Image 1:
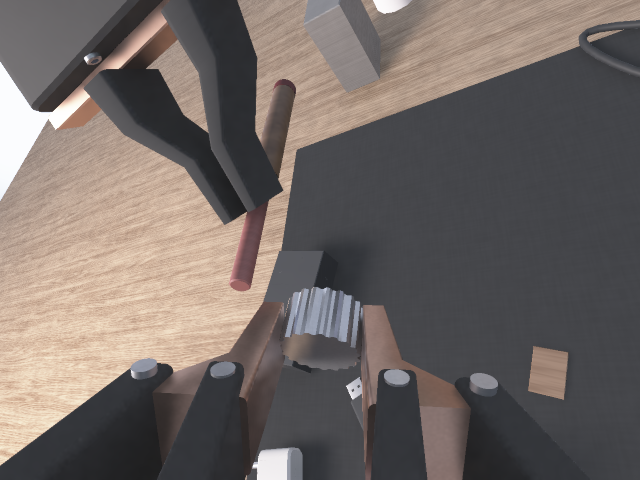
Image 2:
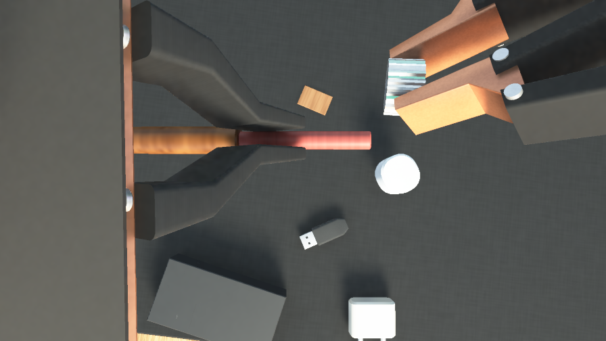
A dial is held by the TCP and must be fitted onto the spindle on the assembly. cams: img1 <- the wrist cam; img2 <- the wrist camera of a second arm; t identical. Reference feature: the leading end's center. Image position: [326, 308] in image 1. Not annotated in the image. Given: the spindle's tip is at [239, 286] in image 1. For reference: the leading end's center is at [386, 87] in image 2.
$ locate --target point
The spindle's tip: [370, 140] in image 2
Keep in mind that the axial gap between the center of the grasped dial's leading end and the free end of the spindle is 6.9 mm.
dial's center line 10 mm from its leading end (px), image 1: [321, 341]
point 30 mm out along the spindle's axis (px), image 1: [216, 386]
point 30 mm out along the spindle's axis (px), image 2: [456, 140]
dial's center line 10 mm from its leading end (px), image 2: [412, 88]
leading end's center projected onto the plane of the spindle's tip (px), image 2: [368, 87]
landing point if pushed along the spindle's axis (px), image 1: [327, 288]
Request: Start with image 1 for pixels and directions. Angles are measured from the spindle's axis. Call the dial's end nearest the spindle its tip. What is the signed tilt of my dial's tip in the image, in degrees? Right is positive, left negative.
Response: 5°
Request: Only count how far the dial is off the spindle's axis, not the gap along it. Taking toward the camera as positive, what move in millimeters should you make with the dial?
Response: -5 mm
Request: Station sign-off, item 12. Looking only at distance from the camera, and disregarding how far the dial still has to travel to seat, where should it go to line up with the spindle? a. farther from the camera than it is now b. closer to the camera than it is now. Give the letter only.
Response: a
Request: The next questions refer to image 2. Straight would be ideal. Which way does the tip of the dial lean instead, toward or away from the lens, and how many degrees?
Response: Away from the lens, 4°
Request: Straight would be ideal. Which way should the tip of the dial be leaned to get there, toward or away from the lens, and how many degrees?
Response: Toward the lens, 4°
